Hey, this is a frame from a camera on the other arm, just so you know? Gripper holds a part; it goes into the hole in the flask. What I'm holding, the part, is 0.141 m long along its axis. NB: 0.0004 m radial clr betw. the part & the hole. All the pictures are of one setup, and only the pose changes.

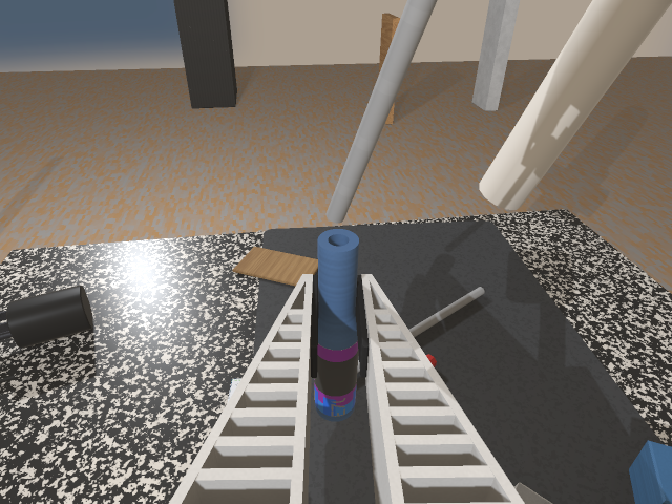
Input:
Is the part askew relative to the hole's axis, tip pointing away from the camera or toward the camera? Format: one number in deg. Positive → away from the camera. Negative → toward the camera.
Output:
10
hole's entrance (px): [338, 240]
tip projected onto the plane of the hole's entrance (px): [334, 236]
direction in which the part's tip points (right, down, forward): [-0.29, 0.66, 0.69]
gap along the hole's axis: 8 mm

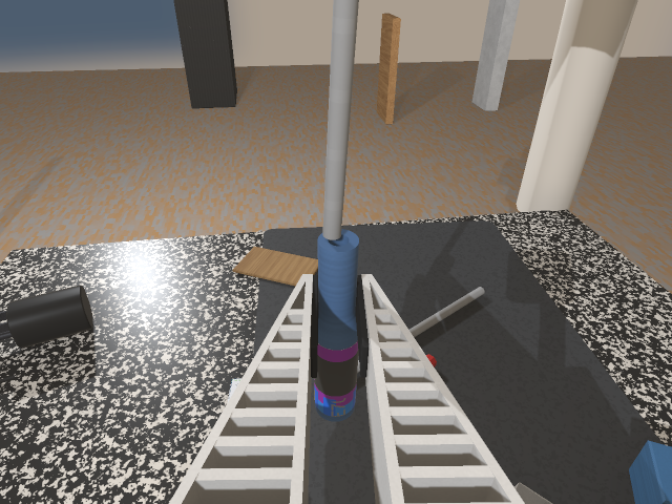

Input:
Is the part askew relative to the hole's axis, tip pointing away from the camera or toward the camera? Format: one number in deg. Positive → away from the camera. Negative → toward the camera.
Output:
2
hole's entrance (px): [338, 240]
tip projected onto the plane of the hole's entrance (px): [331, 235]
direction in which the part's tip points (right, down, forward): [-0.05, 0.80, 0.60]
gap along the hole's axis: 1 mm

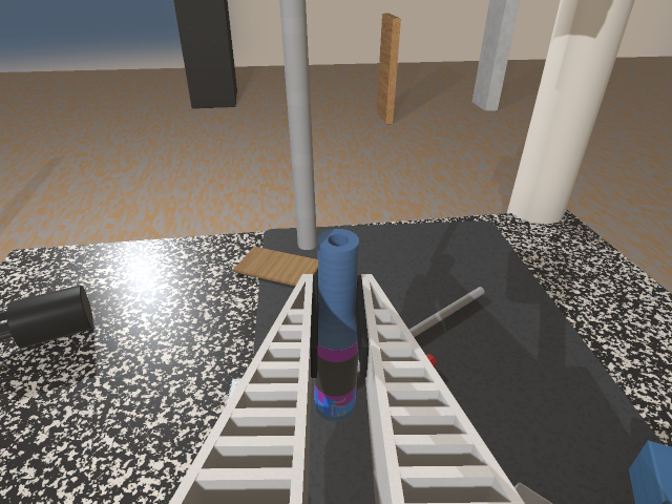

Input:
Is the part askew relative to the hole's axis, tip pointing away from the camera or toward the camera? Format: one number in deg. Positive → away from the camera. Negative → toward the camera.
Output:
-1
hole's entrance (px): [338, 240]
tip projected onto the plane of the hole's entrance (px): [307, 247]
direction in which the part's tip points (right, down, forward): [0.02, 0.83, 0.56]
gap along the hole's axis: 1 mm

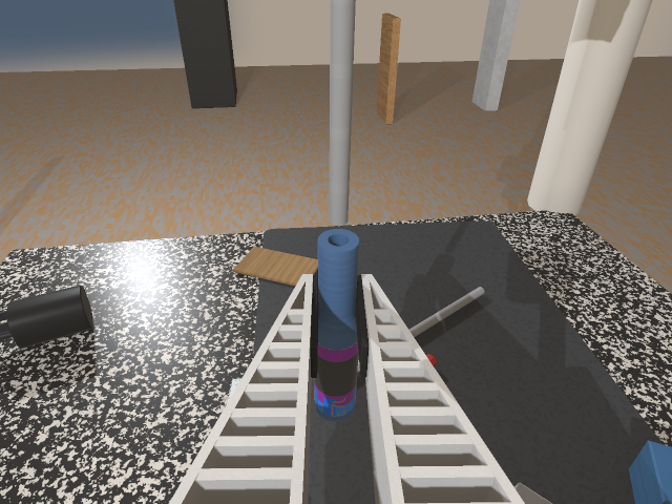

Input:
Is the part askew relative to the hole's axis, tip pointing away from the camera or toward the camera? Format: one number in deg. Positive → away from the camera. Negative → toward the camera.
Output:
0
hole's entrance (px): [338, 240]
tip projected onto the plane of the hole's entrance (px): [338, 237]
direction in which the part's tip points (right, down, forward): [-0.01, 0.81, 0.58]
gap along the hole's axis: 7 mm

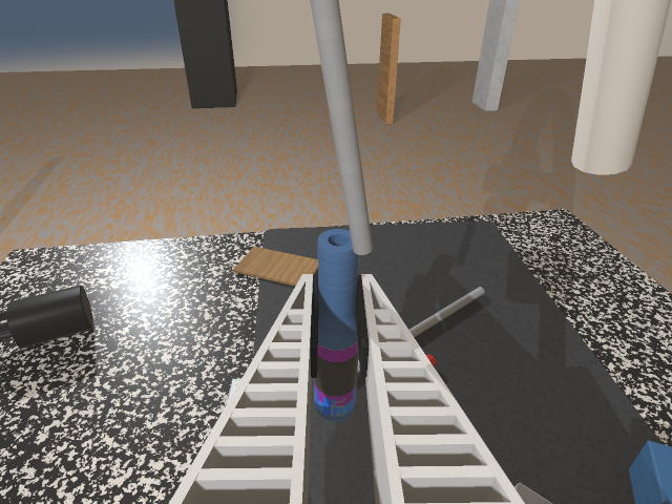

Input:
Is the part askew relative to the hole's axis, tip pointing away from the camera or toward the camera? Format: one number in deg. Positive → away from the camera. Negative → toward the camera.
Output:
3
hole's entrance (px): [338, 240]
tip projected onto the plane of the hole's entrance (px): [362, 255]
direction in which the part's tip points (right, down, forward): [0.16, 0.78, 0.61]
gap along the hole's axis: 3 mm

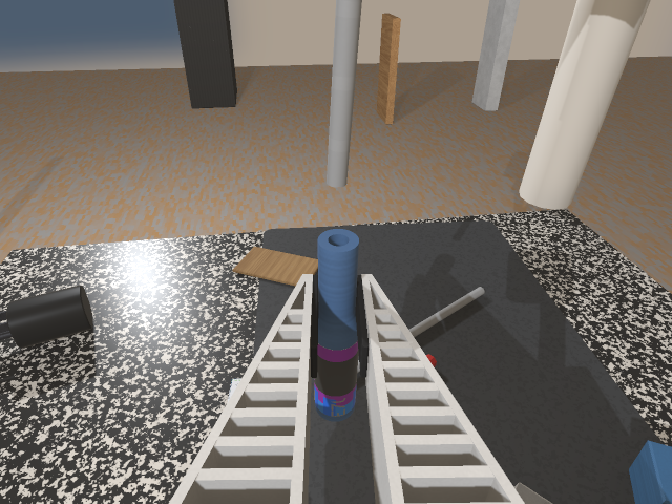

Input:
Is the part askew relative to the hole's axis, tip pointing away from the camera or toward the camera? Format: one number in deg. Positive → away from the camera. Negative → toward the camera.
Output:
1
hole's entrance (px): [338, 240]
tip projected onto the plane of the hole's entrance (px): [335, 241]
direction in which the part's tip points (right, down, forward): [-0.06, 0.80, 0.59]
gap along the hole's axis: 22 mm

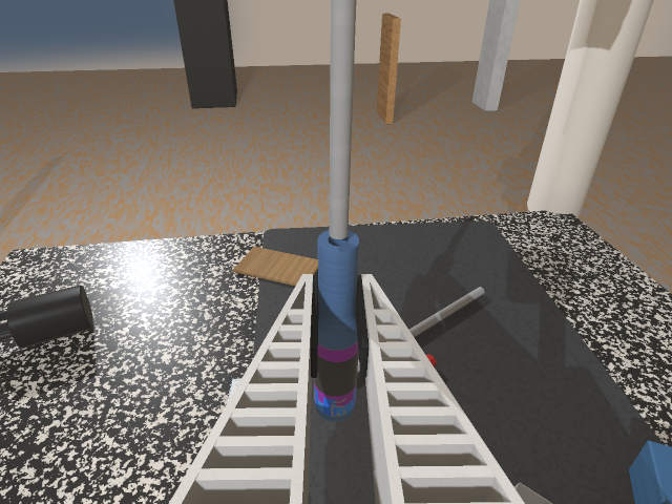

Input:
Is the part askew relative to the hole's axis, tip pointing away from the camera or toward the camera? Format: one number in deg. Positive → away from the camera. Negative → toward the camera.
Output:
0
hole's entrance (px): [338, 240]
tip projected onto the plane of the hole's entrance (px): [338, 240]
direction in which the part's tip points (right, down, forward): [-0.01, 0.81, 0.58]
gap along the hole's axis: 2 mm

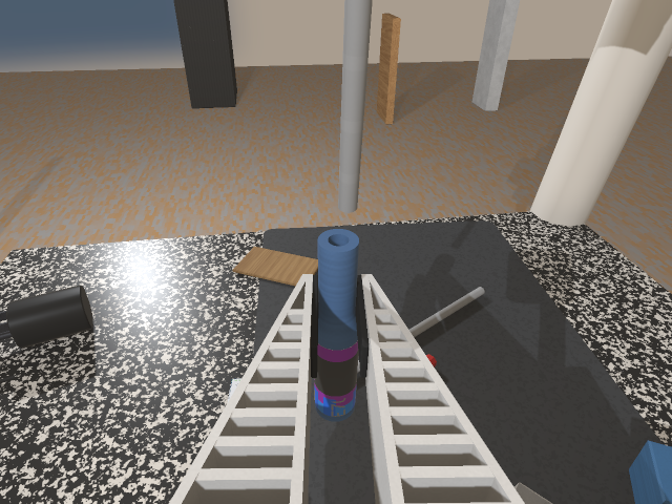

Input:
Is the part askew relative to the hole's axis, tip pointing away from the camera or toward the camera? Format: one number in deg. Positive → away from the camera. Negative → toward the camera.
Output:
10
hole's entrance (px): [338, 240]
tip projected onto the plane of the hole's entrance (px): [346, 237]
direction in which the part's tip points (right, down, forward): [-0.02, 0.70, 0.72]
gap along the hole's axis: 12 mm
